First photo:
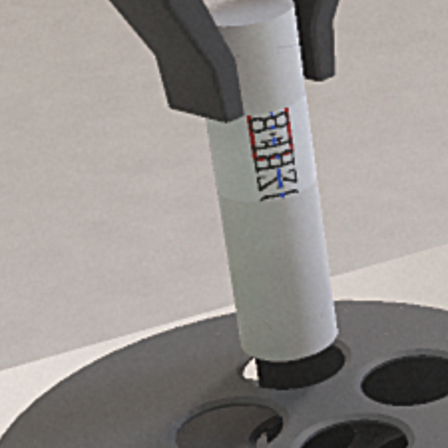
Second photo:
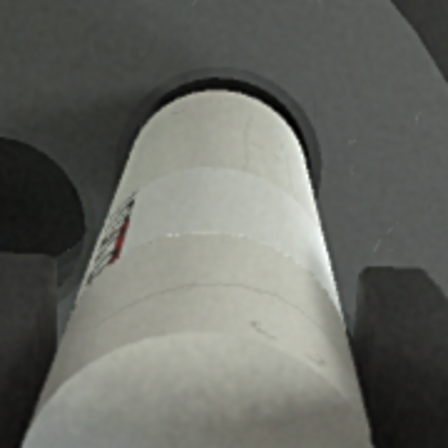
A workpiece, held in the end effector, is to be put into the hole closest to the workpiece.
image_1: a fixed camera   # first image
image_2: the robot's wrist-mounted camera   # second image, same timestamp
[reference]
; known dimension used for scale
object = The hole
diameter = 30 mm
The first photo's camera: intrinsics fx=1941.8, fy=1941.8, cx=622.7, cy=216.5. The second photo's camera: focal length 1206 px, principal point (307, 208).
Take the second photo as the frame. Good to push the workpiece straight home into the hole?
Yes. It's lined up and straight, so slide it straight in.
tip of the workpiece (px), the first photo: (289, 340)
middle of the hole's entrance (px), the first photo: (294, 361)
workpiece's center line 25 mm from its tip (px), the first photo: (278, 263)
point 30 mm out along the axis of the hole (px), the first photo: (281, 270)
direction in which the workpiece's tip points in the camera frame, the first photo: [0.06, 0.90, 0.42]
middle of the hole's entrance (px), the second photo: (218, 169)
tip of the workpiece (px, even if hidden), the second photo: (217, 177)
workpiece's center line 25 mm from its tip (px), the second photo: (214, 221)
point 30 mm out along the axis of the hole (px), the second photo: (217, 219)
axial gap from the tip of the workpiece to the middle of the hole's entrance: 7 mm
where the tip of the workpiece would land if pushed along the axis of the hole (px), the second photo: (217, 166)
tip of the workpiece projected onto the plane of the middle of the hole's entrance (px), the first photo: (292, 361)
